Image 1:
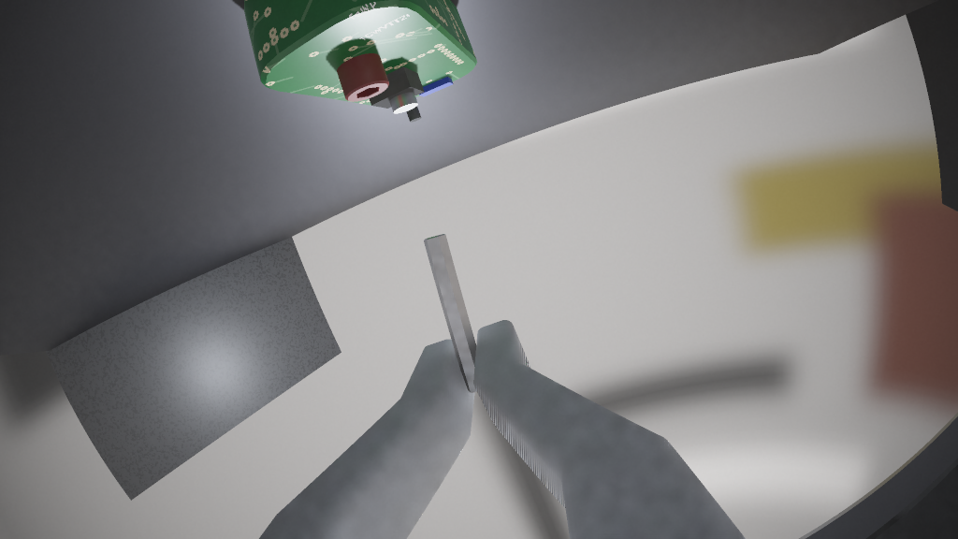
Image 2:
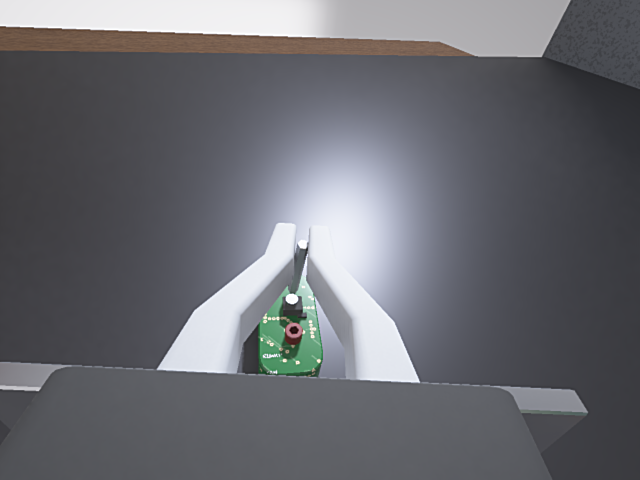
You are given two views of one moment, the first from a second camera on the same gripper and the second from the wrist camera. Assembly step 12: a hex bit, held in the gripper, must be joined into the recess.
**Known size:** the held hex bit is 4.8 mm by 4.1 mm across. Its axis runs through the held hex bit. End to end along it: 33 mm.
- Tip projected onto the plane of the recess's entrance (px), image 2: (288, 329)
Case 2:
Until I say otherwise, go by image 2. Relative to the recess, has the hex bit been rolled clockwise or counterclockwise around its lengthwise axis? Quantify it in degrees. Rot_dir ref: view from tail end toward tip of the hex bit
Can't tell exactly from this view: probably between 16° clockwise and 12° counterclockwise. A closer look or another angle would help.
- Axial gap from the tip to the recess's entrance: 32.7 mm
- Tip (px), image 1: (434, 236)
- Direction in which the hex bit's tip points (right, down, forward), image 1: [-0.26, -0.96, -0.09]
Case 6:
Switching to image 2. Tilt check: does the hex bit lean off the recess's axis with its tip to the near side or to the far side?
Far side
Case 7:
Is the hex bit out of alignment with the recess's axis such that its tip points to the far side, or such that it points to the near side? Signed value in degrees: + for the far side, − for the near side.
7
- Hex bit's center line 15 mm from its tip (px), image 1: (453, 307)
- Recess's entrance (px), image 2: (294, 330)
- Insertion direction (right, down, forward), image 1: [-0.33, -0.92, -0.21]
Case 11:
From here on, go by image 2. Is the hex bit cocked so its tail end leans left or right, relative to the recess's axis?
Right
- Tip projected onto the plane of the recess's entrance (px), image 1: (380, 87)
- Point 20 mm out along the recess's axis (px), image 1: (399, 182)
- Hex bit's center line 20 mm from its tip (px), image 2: (298, 264)
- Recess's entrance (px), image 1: (367, 92)
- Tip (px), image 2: (292, 289)
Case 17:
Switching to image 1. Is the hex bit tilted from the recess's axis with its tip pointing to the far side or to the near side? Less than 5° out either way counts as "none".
Far side
